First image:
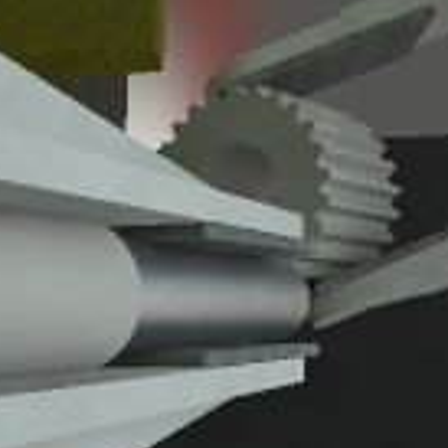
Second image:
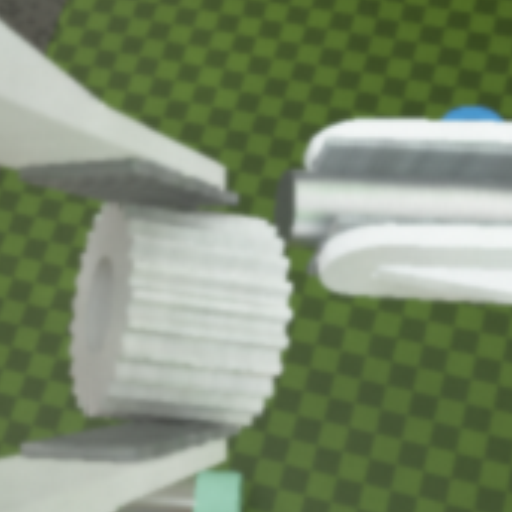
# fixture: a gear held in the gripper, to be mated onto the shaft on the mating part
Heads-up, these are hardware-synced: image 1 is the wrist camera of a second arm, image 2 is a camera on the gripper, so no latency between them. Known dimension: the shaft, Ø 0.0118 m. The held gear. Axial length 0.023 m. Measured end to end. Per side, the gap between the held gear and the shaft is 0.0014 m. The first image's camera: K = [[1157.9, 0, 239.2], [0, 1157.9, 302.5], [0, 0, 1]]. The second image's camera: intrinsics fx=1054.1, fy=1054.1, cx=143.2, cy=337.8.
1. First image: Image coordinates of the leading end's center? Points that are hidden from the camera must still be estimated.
[235, 191]
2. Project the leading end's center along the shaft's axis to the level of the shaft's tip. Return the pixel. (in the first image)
[219, 188]
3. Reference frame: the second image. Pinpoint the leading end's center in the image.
[244, 324]
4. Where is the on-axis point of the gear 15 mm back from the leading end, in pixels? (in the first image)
[287, 201]
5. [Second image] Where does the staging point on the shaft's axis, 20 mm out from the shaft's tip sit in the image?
[154, 203]
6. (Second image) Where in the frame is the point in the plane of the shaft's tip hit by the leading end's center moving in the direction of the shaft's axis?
[282, 325]
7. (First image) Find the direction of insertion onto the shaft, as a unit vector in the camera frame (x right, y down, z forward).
[-0.38, -0.01, -0.92]
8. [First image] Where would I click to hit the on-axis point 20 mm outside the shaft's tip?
[315, 300]
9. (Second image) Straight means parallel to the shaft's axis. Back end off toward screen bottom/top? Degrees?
Toward screen top, 6°
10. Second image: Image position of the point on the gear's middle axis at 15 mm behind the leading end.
[149, 312]
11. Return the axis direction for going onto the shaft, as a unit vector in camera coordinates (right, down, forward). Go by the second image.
[0.99, 0.02, 0.15]
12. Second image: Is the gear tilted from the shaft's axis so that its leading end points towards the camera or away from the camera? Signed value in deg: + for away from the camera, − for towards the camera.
9
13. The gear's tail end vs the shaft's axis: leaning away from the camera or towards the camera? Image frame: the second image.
Towards
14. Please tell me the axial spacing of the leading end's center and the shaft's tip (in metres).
0.0059
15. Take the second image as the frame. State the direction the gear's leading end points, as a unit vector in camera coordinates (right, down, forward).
[0.95, 0.12, 0.31]
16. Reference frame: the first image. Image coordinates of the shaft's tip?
[269, 299]
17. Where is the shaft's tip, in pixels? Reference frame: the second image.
[284, 208]
